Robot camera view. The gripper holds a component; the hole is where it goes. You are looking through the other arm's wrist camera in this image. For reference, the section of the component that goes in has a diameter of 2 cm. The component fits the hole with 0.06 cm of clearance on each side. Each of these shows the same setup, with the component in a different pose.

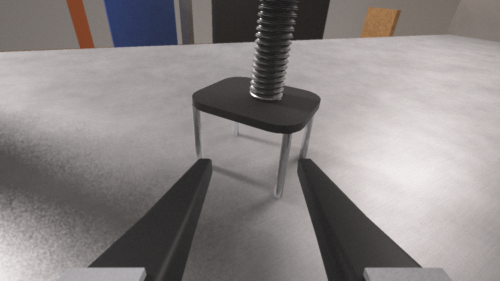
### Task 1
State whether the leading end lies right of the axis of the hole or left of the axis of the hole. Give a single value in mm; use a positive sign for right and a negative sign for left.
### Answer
-0.9

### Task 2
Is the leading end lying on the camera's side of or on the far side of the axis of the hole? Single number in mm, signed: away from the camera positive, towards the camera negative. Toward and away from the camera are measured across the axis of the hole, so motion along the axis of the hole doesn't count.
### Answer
-3.5

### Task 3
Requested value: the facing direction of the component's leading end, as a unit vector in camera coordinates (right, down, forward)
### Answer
[-0.11, 0.84, 0.53]

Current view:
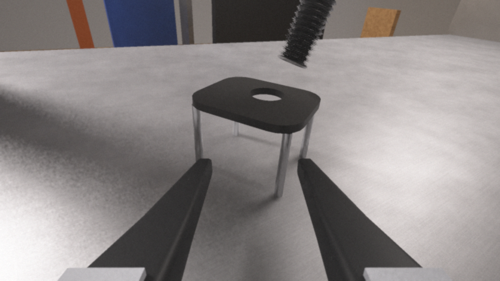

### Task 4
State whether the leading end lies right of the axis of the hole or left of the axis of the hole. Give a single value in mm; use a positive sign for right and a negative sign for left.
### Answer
12.5

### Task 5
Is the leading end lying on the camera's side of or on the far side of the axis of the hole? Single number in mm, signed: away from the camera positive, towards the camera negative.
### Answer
11.4

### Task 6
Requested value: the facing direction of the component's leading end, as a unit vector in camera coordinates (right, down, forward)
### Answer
[-0.36, 0.86, 0.37]

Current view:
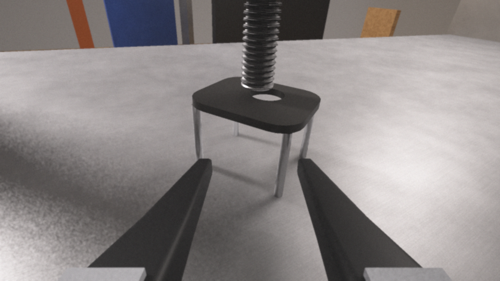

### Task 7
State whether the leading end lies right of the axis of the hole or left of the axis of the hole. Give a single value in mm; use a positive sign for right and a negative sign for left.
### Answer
-6.5

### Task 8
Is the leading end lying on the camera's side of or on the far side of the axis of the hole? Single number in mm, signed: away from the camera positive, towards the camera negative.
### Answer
0.7

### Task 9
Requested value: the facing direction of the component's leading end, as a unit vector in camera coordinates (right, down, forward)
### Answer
[-0.06, 0.85, 0.52]

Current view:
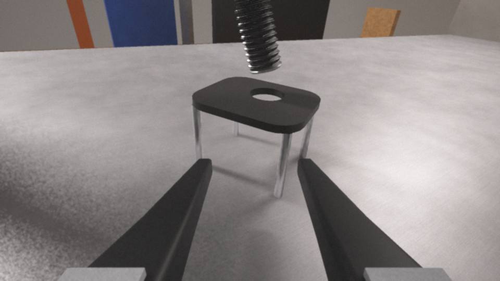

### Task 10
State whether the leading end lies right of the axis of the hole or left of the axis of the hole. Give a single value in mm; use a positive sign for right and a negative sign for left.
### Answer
-2.3

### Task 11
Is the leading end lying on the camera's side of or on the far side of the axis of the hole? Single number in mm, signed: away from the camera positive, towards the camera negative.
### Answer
2.1

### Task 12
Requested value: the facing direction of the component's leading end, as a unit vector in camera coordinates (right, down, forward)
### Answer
[0.22, 0.85, 0.47]

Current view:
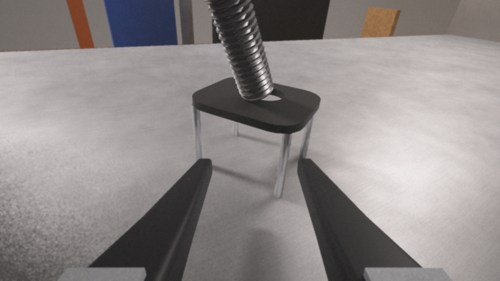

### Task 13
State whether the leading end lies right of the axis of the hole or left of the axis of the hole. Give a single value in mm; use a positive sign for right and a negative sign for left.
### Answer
-6.0

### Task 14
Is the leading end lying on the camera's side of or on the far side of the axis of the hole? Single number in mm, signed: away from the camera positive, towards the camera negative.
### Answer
-7.0

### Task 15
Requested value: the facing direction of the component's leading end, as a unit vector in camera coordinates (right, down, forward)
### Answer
[0.26, 0.66, 0.71]
